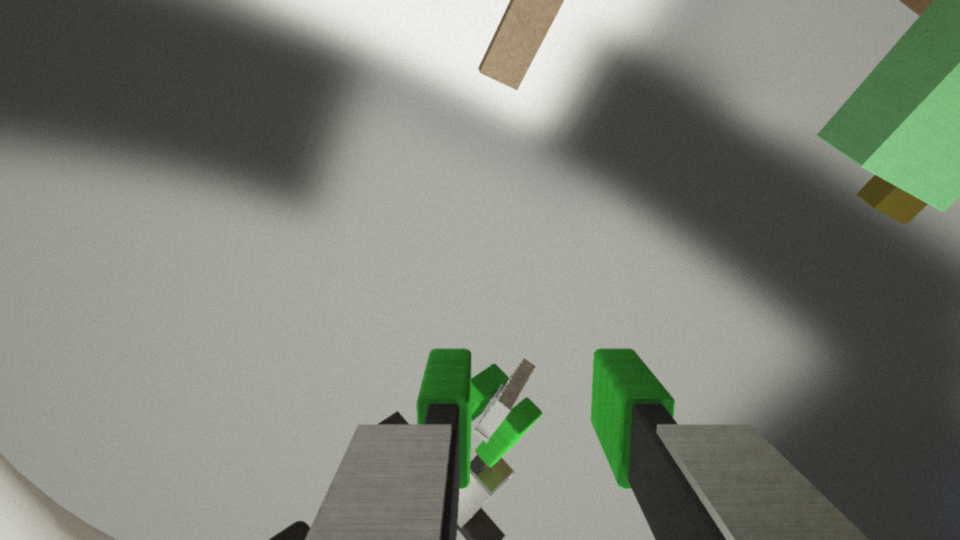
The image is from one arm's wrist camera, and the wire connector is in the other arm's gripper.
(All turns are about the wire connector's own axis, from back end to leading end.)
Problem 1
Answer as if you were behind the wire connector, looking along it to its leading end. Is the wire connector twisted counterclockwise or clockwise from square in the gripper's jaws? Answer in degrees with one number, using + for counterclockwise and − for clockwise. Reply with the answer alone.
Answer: -13
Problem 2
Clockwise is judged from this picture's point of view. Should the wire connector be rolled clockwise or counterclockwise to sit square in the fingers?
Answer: clockwise
